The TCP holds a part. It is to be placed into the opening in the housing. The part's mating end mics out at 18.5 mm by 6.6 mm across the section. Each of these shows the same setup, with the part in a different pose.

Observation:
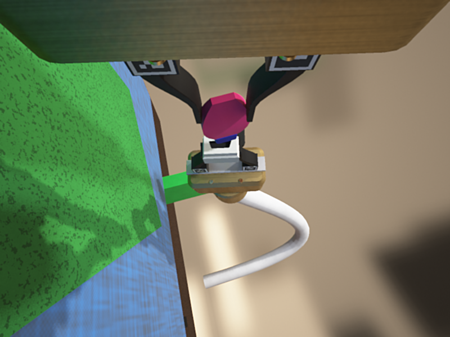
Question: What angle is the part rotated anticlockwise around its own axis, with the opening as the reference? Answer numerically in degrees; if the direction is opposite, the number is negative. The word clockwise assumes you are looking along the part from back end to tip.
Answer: +13.3

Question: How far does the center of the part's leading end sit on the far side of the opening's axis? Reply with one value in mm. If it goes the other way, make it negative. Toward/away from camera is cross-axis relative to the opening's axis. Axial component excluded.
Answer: -3.4

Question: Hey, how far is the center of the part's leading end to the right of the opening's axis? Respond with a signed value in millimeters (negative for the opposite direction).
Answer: +4.9

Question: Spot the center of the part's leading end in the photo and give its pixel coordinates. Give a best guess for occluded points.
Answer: (225, 137)

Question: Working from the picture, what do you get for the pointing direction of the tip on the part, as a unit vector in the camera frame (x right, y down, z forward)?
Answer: [0.03, 0.24, 0.97]

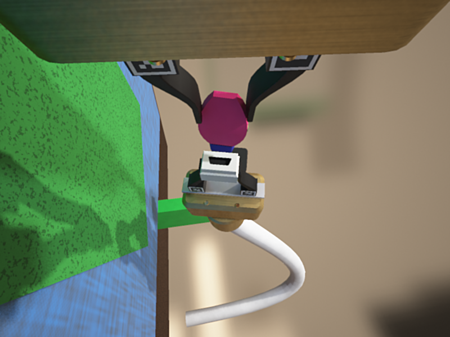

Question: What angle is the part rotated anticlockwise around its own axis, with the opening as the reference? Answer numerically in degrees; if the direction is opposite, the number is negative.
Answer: -1.6

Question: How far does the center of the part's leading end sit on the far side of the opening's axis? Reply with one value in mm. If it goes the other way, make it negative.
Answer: +1.4

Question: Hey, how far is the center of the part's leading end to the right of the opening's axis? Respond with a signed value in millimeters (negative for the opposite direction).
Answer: +1.7

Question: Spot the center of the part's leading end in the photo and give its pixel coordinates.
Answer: (221, 148)

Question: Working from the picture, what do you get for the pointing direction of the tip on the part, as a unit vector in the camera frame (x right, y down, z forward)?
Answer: [-0.05, 0.43, 0.90]

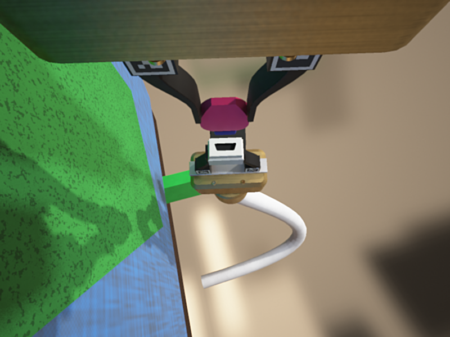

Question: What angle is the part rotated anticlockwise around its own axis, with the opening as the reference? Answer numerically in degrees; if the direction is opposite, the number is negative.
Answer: 0.0

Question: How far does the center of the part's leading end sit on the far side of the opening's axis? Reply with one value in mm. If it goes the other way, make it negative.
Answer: +2.9

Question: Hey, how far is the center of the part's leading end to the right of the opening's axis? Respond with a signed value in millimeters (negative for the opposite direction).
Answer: 0.0

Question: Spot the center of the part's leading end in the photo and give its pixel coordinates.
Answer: (225, 130)

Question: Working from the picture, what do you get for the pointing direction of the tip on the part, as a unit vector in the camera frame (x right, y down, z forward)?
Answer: [0.01, 0.12, 0.99]

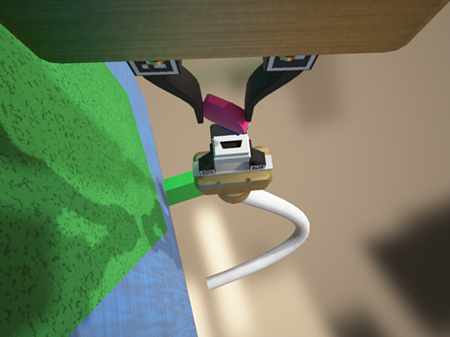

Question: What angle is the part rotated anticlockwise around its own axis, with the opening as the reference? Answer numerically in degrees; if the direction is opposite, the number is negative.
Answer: -30.8

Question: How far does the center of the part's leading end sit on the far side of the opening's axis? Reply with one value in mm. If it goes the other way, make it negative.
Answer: +4.5

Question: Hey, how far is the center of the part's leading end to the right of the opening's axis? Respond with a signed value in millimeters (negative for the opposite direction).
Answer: -0.5

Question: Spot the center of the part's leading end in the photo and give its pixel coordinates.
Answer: (231, 128)

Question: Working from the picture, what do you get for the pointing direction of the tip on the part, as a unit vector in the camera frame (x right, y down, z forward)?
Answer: [0.13, 0.08, 0.99]

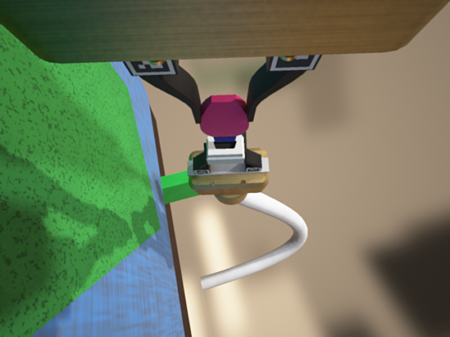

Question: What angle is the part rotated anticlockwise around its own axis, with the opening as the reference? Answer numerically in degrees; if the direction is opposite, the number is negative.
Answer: 0.0

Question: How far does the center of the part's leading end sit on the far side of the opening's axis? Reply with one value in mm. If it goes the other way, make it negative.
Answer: 0.0

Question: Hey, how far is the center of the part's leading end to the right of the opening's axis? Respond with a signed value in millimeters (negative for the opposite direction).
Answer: 0.0

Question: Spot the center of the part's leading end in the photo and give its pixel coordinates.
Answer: (224, 137)

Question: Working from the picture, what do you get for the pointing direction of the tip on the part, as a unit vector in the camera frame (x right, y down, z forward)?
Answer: [0.01, 0.24, 0.97]

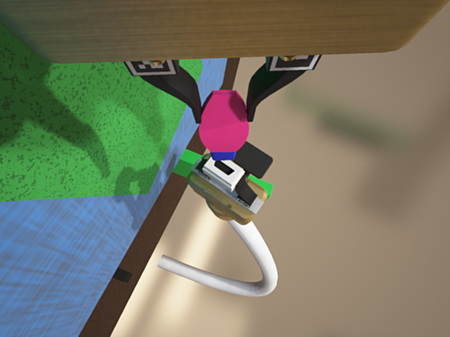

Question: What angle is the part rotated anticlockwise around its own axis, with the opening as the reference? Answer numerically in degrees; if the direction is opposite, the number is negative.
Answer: +37.3

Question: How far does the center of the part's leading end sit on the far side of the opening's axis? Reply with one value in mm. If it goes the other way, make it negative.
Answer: +0.1

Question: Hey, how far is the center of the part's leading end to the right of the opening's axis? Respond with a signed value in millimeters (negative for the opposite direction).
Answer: 0.0

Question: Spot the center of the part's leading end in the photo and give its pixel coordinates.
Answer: (223, 157)

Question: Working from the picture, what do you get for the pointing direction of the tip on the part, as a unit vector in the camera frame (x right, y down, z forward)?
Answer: [-0.02, 0.58, 0.81]

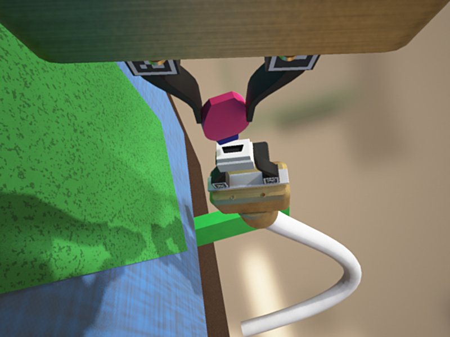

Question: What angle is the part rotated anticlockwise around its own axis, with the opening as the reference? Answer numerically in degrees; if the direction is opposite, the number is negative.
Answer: +16.4

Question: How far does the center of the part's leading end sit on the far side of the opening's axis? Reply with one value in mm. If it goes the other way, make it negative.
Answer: -3.8

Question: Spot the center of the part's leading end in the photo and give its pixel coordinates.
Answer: (227, 138)

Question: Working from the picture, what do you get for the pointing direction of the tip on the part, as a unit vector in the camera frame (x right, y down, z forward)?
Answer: [0.07, 0.26, 0.96]
